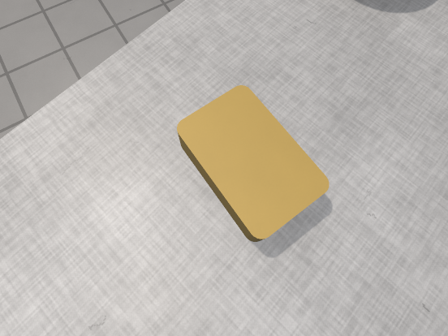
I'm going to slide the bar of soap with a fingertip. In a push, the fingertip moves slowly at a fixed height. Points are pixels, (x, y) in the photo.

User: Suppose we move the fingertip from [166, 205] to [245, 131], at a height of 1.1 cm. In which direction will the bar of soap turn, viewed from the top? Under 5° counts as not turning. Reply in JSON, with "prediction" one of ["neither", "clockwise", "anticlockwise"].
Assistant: {"prediction": "clockwise"}
